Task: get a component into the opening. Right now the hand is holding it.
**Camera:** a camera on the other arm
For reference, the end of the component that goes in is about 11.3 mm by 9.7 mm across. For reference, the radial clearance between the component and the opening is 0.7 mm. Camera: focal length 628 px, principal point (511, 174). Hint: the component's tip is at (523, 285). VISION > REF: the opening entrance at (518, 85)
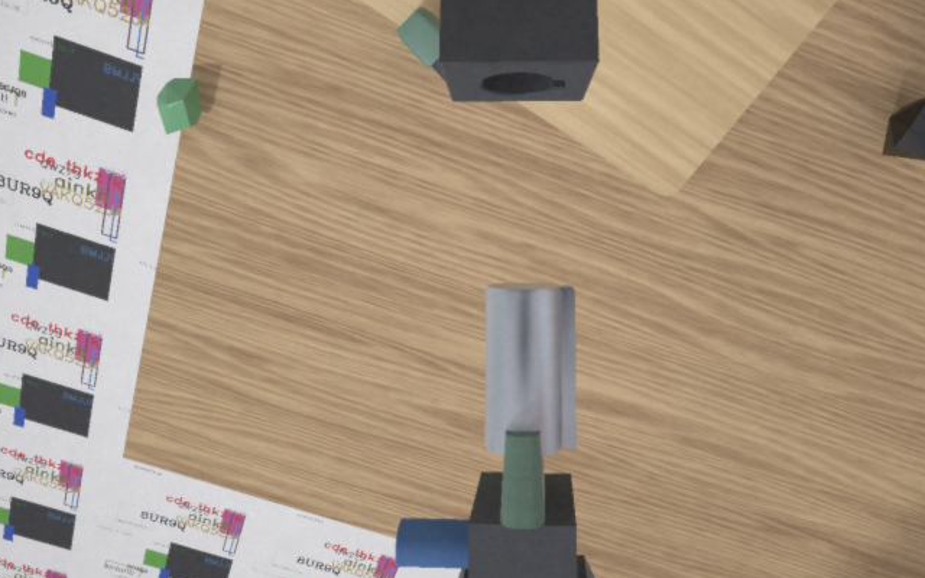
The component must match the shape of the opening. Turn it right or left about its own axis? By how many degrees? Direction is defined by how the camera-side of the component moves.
3.3 deg right
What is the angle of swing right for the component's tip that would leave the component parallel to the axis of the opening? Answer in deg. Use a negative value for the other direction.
-0.6
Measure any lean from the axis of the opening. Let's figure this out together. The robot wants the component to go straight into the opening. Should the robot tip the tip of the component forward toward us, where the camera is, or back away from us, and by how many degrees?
Back away from us, 4.9 degrees.
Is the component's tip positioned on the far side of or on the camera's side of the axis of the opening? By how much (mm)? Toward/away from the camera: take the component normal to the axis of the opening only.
9 mm to the camera's side
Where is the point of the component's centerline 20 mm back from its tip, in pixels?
(524, 448)
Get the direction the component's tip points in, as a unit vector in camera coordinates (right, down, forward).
[0.00, -1.00, 0.08]
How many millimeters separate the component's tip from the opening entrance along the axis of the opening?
29 mm
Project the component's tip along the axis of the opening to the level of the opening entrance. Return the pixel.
(520, 65)
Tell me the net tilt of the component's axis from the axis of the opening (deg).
4.9
